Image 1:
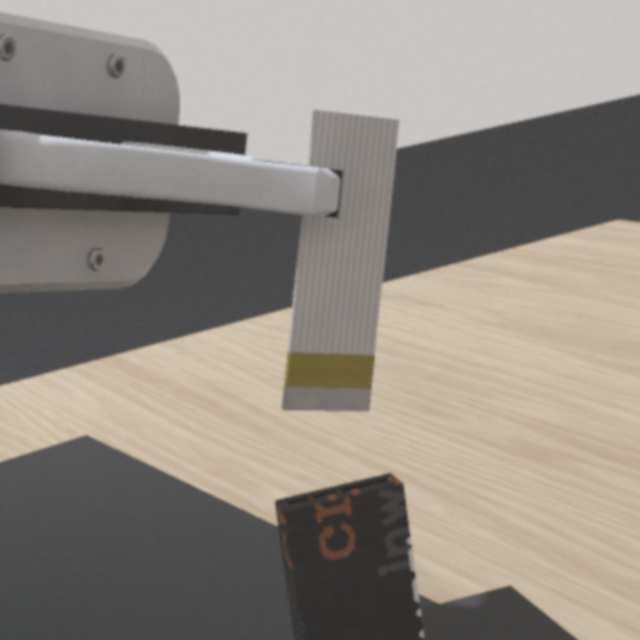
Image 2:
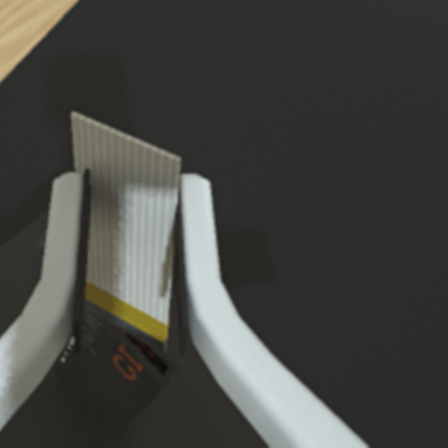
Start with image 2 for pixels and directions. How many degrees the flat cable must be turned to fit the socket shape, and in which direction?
11° clockwise
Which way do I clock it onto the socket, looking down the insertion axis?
Clockwise
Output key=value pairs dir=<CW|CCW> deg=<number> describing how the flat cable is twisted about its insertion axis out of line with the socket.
dir=CCW deg=11
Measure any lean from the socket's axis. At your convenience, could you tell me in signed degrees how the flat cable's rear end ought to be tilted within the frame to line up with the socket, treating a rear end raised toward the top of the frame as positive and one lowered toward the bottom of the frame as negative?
-8°
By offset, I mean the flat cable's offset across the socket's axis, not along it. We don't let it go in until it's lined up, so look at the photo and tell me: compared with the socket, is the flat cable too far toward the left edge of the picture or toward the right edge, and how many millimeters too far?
Toward the left edge, 4.9 mm
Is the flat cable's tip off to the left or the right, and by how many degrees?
The right, 13°
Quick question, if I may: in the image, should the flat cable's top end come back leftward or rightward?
It should come back 13° rightward.
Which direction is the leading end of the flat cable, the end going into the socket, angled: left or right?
right
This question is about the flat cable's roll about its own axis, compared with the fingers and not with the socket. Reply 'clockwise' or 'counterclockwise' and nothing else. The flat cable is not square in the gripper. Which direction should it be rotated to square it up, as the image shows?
counterclockwise
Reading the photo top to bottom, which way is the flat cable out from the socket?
Toward the bottom
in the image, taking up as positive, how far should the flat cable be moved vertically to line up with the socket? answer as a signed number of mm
+3.2 mm
